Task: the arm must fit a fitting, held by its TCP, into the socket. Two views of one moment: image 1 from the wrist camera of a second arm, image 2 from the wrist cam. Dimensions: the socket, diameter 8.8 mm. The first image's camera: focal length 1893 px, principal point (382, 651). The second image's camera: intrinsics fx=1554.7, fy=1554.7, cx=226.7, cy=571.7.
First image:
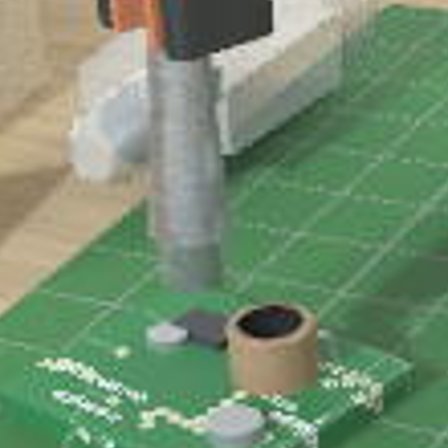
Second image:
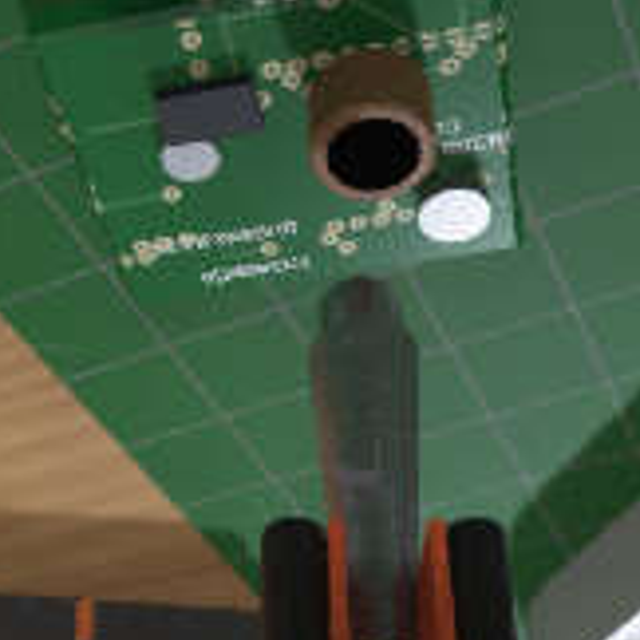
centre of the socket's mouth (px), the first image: (270, 322)
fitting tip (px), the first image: (193, 280)
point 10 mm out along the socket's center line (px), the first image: (263, 251)
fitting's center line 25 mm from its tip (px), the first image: (180, 82)
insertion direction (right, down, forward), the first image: [0.05, 0.78, 0.62]
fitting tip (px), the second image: (359, 305)
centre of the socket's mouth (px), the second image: (373, 155)
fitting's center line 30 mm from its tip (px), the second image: (376, 562)
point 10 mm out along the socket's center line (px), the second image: (379, 234)
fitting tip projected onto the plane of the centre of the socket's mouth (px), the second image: (355, 234)
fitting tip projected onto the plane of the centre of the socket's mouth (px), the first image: (202, 345)
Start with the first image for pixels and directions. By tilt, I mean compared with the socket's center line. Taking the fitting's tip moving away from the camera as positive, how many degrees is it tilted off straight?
-2°
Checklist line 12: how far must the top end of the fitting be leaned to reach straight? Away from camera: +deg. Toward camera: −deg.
-2°
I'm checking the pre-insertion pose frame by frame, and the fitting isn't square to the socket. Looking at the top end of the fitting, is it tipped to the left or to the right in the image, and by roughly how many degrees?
To the right, about 3°
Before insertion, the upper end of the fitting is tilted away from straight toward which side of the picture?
Right
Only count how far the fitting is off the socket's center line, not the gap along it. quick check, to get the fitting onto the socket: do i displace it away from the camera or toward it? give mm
away from the camera, 4 mm
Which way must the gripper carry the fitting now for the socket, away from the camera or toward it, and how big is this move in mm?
Away from the camera, 4 mm.
